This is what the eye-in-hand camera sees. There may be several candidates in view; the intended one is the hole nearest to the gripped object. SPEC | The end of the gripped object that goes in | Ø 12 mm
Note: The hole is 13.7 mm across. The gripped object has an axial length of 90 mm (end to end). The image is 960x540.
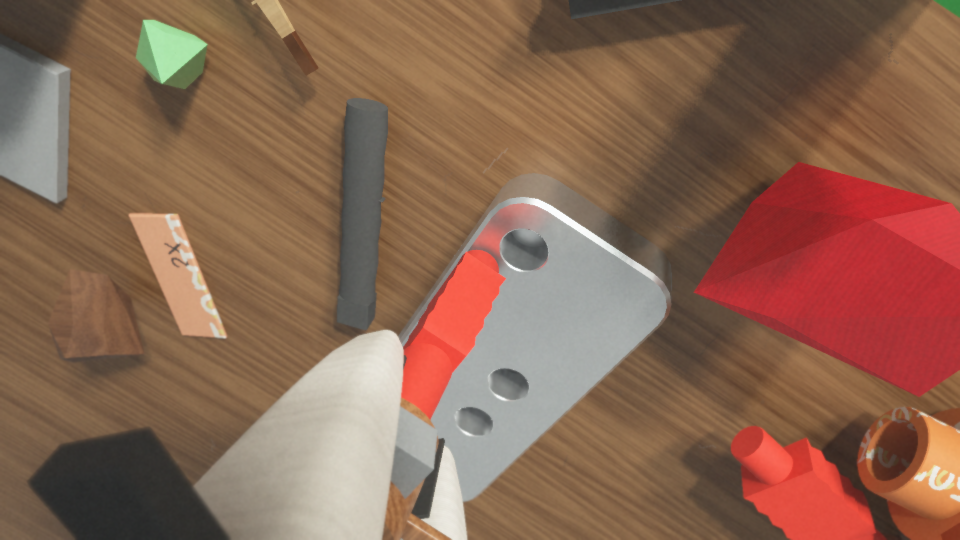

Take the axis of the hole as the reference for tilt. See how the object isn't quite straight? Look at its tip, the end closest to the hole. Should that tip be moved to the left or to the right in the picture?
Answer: Left

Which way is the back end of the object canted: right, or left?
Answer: It's canted left.

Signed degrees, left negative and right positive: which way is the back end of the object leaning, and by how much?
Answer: -2°

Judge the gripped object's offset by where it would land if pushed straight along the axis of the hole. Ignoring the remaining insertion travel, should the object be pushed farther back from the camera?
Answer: No.

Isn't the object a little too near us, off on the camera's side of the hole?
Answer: No

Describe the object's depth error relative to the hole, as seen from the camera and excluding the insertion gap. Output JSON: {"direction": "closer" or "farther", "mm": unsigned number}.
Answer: {"direction": "farther", "mm": 10.2}

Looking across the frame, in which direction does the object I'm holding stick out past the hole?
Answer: To the left.

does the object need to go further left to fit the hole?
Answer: no
